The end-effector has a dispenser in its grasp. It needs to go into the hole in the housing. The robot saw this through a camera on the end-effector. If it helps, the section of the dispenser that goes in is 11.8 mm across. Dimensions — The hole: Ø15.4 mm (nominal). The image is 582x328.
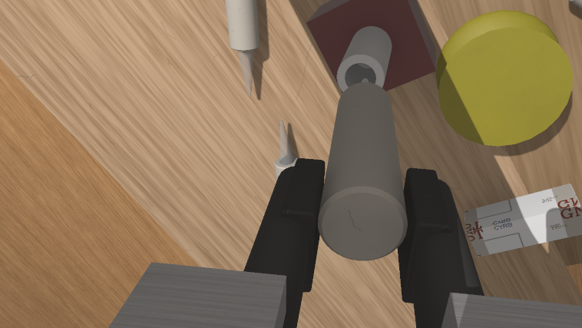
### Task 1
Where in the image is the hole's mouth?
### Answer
(360, 78)
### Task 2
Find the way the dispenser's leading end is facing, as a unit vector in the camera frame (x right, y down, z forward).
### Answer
[0.09, -0.48, 0.88]
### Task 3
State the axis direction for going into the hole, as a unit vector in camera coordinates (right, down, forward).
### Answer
[0.19, -0.55, 0.81]
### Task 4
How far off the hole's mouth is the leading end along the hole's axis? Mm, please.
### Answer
21.1 mm
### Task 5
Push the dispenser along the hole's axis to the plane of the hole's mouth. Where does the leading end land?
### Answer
(370, 64)
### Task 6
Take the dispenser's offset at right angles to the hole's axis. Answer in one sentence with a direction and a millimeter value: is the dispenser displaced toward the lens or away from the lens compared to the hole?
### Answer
It is displaced 8.2 mm toward the lens.
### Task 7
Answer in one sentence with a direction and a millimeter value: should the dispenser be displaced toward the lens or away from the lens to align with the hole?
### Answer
It should be displaced 8.2 mm away from the lens.
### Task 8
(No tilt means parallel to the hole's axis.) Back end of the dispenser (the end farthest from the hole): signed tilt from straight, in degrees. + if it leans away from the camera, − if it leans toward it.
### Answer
-7°
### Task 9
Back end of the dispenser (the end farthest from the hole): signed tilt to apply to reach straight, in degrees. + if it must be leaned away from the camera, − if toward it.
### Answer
7°
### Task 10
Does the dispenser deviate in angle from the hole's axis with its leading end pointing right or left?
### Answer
left
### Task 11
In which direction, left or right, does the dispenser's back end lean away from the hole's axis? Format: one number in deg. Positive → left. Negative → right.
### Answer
-5
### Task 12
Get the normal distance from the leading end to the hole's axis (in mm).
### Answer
8.6
